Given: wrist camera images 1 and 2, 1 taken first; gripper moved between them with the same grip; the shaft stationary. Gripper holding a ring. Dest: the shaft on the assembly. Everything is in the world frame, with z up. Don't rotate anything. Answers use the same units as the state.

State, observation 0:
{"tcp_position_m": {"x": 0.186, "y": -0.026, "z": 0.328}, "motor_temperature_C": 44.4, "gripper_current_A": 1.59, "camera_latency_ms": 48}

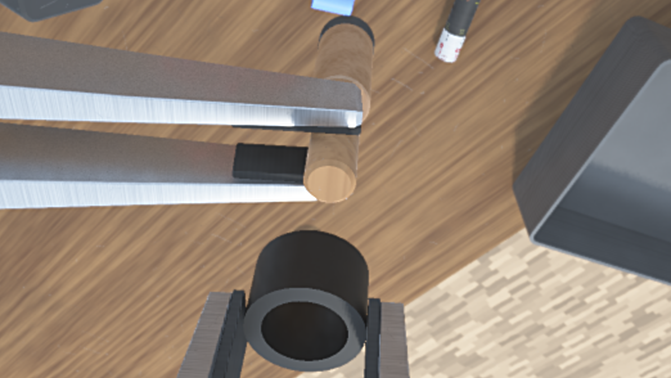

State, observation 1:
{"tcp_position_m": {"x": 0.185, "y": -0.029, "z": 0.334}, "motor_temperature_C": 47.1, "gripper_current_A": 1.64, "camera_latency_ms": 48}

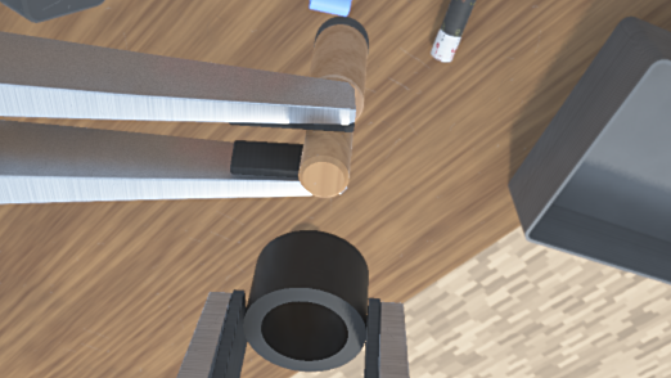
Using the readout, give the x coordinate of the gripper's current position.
0.185 m
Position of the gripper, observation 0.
{"x": 0.186, "y": -0.026, "z": 0.328}
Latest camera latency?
48 ms
